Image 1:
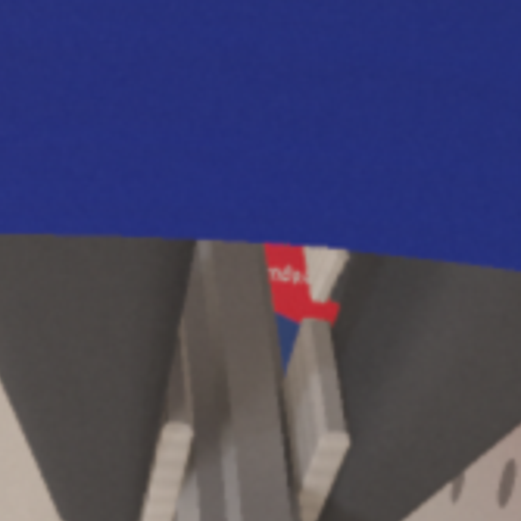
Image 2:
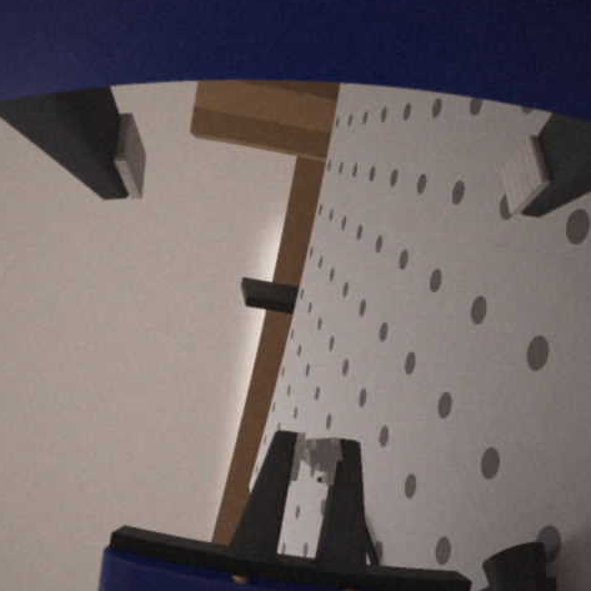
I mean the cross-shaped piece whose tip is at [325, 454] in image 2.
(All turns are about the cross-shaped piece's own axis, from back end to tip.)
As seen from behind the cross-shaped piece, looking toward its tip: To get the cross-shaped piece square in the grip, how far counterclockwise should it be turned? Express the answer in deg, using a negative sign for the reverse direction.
15.9
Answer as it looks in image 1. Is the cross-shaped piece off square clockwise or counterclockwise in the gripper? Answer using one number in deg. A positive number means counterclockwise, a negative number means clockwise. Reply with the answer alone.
-15.9
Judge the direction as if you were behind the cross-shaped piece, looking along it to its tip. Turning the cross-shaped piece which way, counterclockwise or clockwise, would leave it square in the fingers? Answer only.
Counterclockwise
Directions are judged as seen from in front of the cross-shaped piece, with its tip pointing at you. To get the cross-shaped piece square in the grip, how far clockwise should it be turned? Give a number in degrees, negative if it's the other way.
15.9
